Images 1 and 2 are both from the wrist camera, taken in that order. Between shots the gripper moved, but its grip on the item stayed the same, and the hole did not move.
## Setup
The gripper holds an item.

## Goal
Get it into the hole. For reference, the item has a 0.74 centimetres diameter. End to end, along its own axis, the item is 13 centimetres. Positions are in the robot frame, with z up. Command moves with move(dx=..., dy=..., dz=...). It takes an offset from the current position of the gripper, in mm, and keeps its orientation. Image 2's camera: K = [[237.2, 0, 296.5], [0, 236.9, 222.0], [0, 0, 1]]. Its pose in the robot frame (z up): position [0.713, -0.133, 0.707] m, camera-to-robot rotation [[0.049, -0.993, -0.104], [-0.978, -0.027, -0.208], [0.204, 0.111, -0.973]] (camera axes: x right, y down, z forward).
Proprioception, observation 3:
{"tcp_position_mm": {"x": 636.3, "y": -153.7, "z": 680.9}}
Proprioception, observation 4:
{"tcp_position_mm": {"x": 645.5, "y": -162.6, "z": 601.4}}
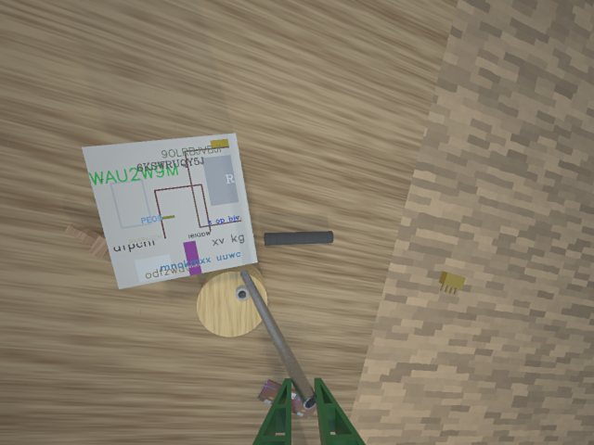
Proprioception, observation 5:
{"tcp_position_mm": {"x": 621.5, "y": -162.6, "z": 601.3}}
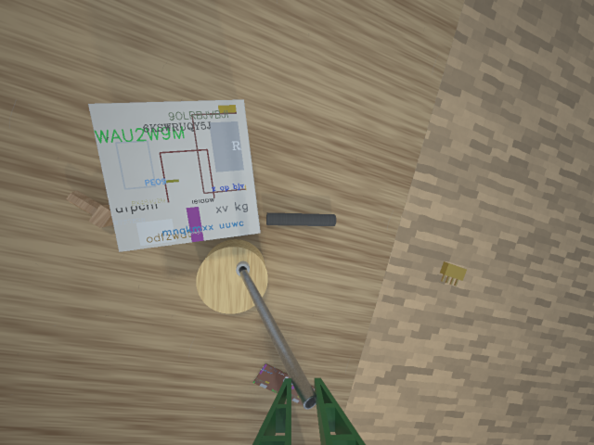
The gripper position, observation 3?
{"x": 636.3, "y": -153.7, "z": 680.9}
